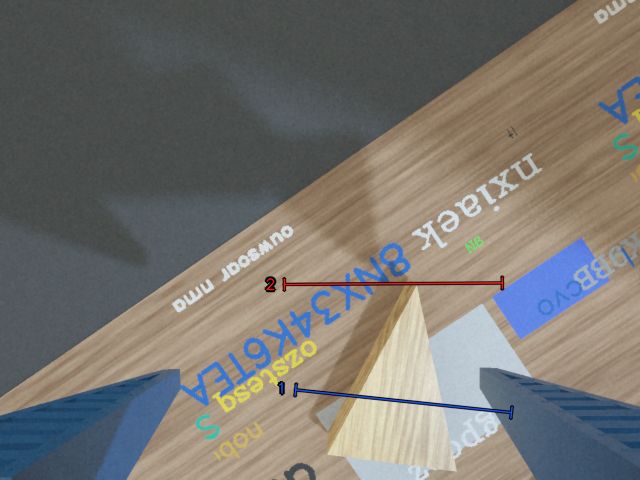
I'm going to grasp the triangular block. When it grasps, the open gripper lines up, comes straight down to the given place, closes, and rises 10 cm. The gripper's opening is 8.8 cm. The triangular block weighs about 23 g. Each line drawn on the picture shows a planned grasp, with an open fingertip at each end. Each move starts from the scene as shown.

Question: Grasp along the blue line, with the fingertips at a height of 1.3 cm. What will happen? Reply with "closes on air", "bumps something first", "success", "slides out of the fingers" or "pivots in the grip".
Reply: success

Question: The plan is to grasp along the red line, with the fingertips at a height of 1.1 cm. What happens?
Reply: It's held firmly, and lifts cleanly.

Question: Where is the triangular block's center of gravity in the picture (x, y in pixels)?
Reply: [396, 395]
